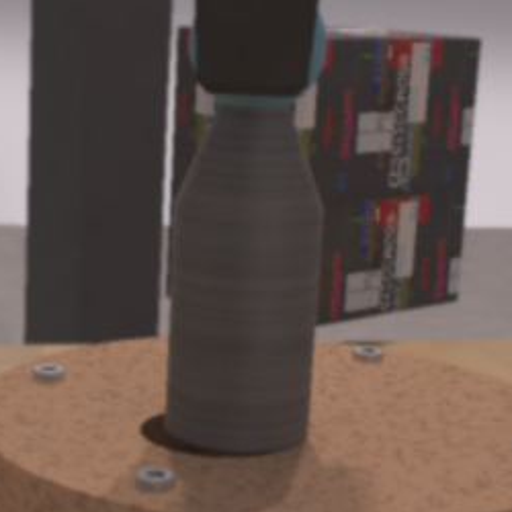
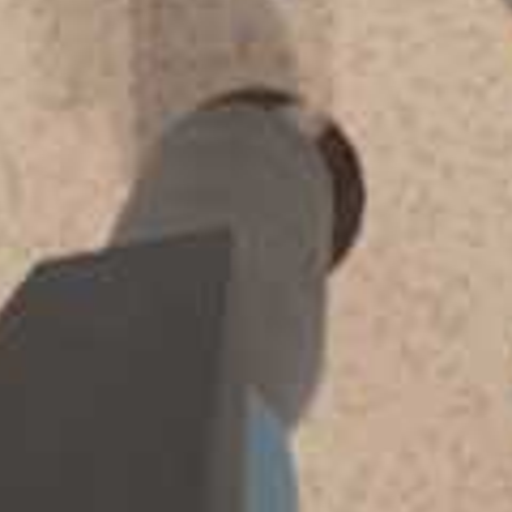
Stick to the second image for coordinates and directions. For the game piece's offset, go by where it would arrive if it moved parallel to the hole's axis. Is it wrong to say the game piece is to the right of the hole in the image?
Yes
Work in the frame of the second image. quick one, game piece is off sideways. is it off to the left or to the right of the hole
to the left
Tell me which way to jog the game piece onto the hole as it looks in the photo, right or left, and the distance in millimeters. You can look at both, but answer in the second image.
Right, 2 millimeters
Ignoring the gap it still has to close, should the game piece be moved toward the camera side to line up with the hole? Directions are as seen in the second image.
Yes
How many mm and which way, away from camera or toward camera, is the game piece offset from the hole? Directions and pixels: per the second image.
1 mm away from the camera.
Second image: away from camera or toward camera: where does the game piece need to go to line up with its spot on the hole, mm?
toward camera, 1 mm
